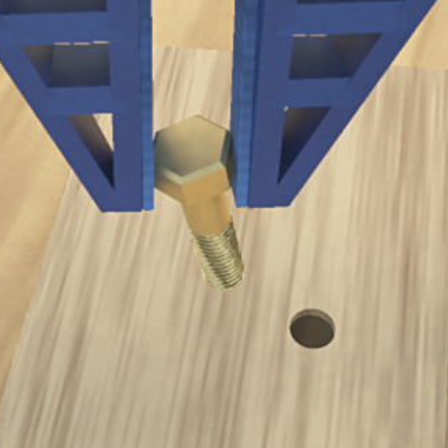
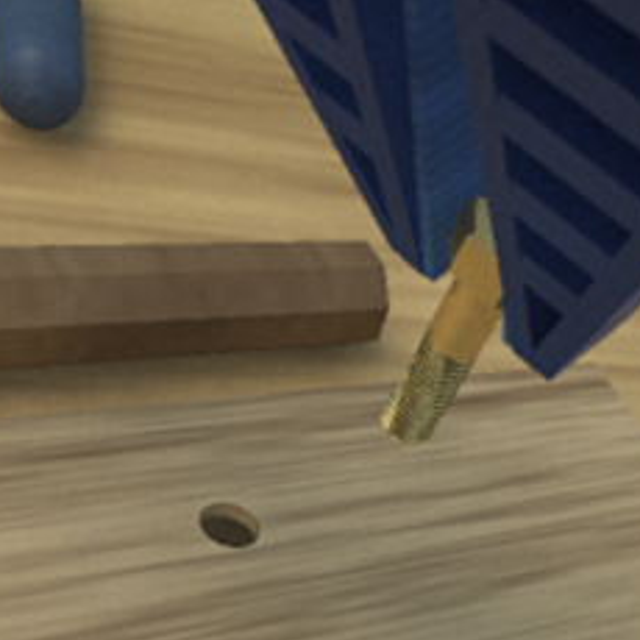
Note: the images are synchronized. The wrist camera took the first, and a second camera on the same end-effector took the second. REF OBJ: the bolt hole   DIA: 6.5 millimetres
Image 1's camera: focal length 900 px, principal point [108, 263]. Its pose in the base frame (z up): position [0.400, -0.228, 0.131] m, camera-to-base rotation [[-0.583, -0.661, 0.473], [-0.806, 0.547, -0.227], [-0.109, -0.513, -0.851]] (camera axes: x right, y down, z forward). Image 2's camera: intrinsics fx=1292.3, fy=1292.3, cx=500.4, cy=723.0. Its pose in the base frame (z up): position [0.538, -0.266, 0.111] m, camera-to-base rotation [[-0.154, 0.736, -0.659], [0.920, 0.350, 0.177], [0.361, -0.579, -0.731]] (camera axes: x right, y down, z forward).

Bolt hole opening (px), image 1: [312, 328]
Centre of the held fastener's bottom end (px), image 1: [224, 274]
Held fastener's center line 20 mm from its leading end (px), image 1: [195, 169]
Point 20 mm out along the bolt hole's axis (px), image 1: [326, 255]
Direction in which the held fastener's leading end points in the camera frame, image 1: [0.25, 0.54, 0.80]
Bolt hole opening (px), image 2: [230, 525]
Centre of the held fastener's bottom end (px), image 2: [405, 425]
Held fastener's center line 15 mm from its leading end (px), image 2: [471, 310]
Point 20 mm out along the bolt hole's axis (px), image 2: [274, 377]
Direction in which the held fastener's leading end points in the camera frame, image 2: [-0.42, 0.45, 0.79]
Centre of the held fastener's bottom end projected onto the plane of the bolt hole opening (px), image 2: [335, 596]
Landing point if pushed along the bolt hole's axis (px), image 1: [224, 359]
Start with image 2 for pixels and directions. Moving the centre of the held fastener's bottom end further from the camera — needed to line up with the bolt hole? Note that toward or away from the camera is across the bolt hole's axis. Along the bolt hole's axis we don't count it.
Yes
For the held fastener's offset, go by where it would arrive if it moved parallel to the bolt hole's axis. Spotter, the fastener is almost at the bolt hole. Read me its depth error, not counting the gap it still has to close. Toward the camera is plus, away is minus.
+4.5 mm
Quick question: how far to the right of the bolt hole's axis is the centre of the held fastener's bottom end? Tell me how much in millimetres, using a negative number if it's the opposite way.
+12.6
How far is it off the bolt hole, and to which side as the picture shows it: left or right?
12.6 mm to the right
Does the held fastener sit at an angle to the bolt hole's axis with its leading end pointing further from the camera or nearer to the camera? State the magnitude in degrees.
Further, 7°
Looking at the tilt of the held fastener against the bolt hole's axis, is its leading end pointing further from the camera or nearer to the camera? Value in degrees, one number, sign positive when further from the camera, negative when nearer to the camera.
+7
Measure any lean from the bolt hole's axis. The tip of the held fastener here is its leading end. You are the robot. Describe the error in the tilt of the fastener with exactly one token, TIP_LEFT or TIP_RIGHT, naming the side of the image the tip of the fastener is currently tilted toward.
TIP_LEFT
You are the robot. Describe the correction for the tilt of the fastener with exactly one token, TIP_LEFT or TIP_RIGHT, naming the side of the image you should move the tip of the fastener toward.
TIP_RIGHT
